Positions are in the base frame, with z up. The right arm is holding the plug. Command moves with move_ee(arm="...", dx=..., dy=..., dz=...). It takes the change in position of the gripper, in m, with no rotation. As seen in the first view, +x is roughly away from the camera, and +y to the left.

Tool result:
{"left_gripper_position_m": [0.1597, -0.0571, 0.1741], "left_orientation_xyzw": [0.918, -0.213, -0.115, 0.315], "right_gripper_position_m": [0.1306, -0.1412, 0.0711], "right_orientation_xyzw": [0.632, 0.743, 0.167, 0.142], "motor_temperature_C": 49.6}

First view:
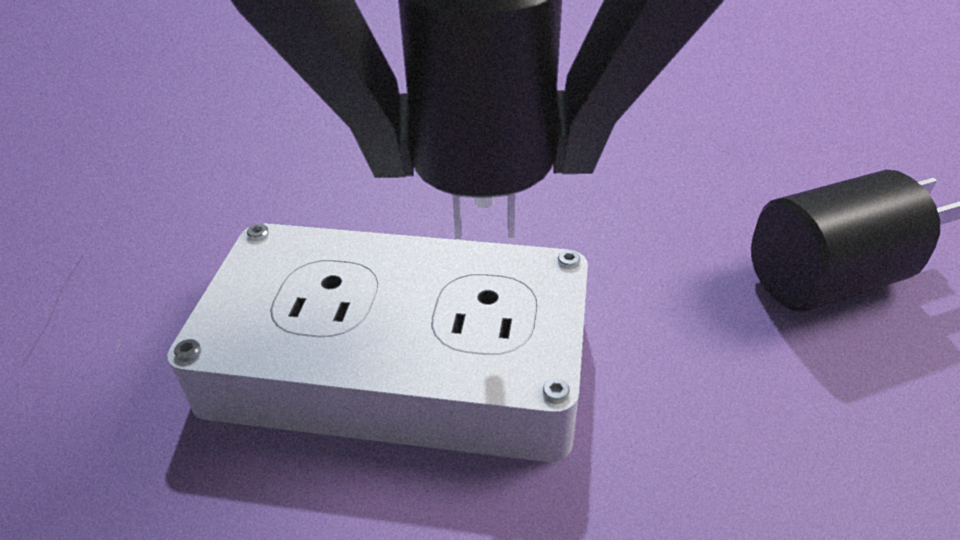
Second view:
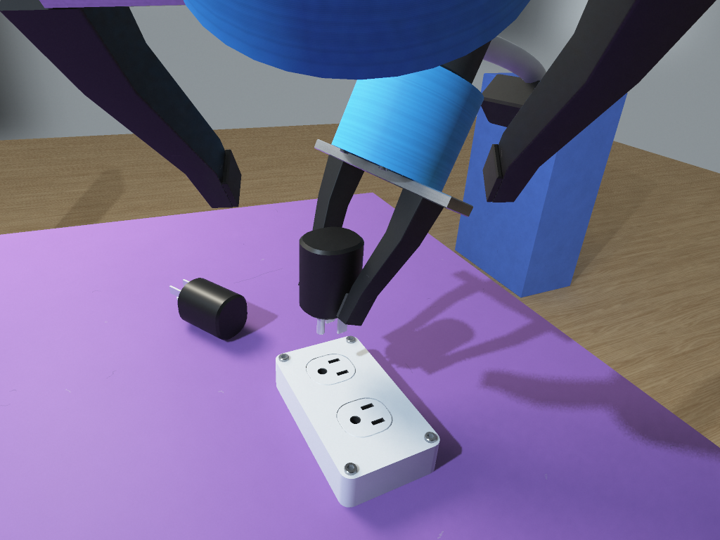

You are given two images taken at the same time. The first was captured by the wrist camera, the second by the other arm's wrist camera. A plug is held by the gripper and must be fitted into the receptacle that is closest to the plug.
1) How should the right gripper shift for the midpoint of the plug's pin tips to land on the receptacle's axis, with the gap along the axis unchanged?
move_ee(arm="right", dx=-0.0023, dy=0.0000, dz=0.0000)

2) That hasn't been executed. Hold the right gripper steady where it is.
move_ee(arm="right", dx=0.0000, dy=0.0000, dz=0.0000)
